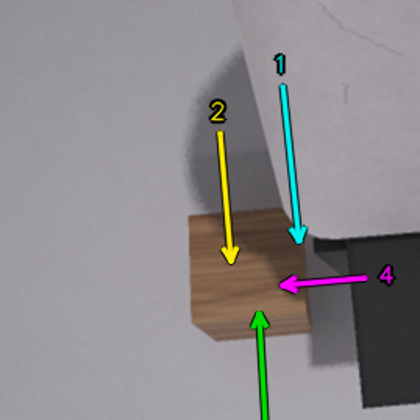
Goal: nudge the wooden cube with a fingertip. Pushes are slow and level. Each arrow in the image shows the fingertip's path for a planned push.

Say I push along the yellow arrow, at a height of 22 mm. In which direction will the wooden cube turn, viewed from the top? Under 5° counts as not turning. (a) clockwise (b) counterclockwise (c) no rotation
b
